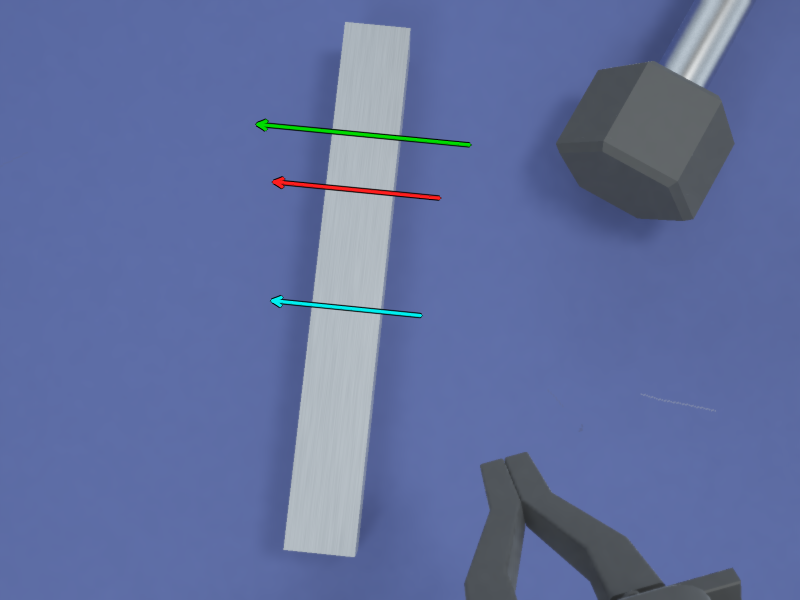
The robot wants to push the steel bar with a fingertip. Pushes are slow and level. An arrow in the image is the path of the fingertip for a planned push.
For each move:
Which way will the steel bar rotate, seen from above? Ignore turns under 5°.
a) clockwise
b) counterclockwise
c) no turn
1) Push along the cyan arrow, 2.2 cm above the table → a
